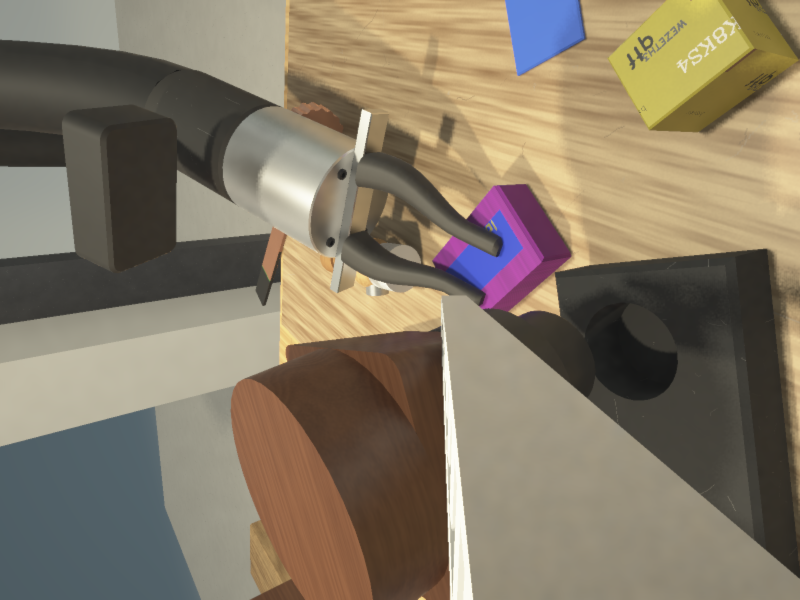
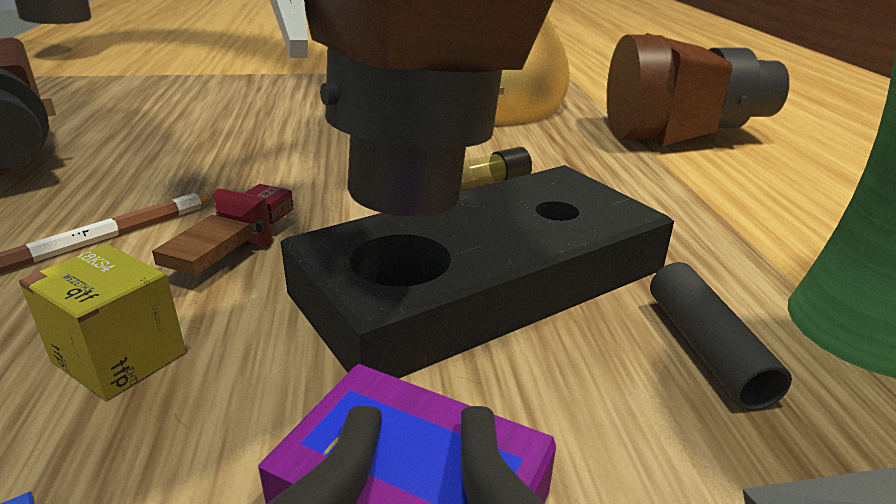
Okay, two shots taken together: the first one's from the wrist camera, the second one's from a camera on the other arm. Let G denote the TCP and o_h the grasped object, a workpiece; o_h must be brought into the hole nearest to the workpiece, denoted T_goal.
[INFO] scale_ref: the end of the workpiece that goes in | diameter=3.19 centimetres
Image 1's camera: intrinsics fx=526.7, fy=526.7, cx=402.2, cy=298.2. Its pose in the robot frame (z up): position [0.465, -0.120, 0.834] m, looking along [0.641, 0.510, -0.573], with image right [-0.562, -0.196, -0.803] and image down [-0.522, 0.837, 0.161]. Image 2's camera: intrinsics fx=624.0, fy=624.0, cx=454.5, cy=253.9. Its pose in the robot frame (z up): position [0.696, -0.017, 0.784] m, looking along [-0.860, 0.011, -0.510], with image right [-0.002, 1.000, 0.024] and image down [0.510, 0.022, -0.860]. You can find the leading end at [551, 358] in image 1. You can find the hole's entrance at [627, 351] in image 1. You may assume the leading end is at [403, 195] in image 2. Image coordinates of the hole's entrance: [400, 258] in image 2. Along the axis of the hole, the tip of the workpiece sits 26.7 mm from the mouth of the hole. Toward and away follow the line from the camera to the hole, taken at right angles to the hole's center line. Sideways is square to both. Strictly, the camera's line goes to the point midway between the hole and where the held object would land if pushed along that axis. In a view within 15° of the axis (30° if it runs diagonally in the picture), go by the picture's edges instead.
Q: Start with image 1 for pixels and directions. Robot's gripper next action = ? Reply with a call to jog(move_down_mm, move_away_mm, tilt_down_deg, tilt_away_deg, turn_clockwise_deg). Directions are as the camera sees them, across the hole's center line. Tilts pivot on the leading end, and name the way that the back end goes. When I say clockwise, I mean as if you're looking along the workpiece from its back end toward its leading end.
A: jog(6.4, -7.2, -7, -2, 0)
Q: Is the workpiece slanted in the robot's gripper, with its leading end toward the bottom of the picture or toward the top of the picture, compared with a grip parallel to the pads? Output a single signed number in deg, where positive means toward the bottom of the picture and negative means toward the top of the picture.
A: -3.8
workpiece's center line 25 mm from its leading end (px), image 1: [497, 389]
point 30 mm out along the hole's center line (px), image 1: [570, 374]
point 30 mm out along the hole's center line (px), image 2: [398, 172]
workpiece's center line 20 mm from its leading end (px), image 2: [409, 127]
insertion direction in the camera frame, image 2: [-0.02, 0.86, 0.51]
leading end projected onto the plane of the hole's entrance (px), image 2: [405, 274]
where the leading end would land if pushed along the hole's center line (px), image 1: [601, 340]
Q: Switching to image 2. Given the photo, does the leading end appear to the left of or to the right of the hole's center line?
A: right
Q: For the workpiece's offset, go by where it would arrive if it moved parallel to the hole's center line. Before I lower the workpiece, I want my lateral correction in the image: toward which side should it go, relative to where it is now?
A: The left.
